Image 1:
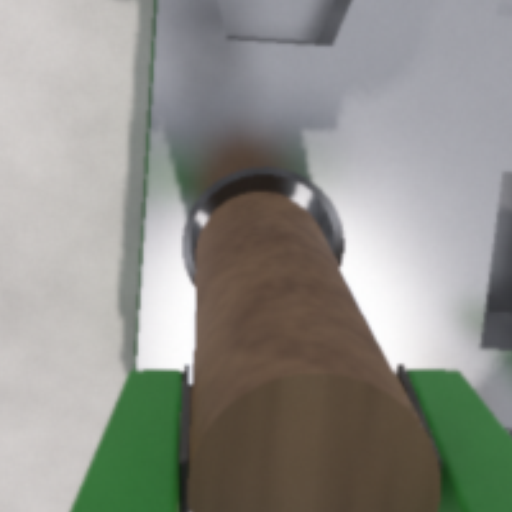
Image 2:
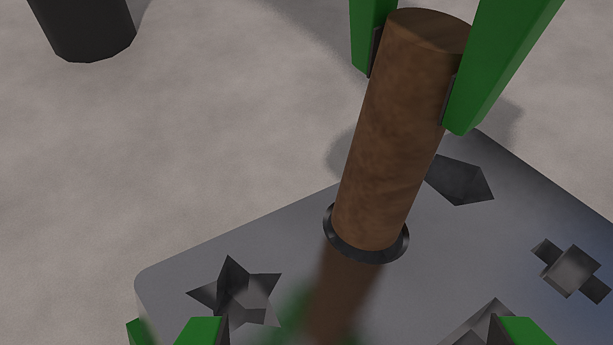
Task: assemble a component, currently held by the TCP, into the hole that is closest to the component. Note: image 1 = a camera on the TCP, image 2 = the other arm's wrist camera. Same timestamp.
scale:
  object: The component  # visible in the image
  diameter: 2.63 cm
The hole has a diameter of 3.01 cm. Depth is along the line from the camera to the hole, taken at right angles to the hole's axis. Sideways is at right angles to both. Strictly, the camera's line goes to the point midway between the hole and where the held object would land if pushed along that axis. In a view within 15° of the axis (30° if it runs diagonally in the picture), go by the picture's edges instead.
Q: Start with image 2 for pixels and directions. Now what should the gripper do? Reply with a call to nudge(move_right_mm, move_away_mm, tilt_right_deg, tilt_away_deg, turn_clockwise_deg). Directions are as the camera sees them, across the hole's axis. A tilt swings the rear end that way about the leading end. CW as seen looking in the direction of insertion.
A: nudge(1.0, 0.3, 0, 0, 0)
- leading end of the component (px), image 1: (260, 255)
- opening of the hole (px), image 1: (263, 247)
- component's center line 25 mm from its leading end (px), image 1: (271, 300)
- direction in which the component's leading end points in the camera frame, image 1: [0.00, -0.15, 0.99]
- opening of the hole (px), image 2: (366, 228)
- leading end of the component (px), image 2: (365, 223)
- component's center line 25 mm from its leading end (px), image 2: (382, 174)
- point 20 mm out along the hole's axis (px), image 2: (379, 191)
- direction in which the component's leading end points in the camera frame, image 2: [-0.15, 0.73, 0.67]
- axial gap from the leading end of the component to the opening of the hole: 2.8 mm
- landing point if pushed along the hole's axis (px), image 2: (363, 227)
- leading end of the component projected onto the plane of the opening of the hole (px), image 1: (259, 250)
